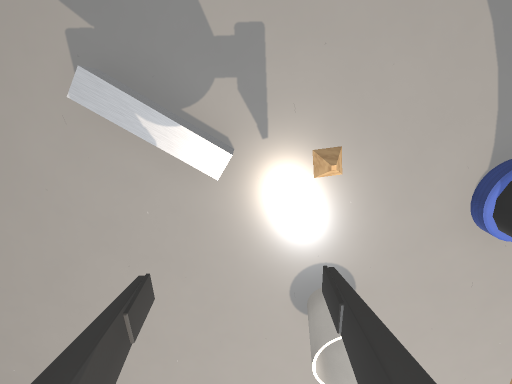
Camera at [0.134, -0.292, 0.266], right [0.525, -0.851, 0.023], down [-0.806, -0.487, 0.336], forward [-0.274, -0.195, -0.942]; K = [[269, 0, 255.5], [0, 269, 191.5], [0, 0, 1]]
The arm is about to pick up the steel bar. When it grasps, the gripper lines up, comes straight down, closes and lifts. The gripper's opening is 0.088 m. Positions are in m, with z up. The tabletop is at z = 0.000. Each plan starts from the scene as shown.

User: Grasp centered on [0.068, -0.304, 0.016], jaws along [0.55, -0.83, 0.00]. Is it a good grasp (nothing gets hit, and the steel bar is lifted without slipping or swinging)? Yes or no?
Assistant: No

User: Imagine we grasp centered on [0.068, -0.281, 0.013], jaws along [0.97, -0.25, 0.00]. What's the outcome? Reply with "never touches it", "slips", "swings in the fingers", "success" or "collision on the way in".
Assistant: swings in the fingers

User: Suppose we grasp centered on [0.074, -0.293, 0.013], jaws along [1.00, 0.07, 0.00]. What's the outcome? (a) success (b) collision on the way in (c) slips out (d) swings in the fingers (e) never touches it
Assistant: d

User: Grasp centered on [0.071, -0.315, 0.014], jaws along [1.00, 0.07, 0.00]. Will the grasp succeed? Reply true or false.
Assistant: false

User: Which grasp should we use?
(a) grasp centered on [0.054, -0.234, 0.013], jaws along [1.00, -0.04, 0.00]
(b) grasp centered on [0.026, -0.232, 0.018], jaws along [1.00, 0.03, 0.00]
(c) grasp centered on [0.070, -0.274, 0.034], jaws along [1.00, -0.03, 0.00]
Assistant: (a)

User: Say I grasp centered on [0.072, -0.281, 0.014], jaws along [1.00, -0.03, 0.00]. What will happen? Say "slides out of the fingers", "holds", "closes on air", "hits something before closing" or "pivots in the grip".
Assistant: pivots in the grip

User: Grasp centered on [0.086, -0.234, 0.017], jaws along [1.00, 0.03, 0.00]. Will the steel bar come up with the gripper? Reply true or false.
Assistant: true

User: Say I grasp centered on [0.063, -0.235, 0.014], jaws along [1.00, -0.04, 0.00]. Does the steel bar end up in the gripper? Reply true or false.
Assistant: true

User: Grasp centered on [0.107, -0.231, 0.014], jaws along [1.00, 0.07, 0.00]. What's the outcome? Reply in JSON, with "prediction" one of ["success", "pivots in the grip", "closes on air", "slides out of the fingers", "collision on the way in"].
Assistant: {"prediction": "collision on the way in"}

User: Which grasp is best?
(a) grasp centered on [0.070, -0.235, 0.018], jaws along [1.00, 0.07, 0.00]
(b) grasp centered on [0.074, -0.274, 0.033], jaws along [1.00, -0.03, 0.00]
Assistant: (a)
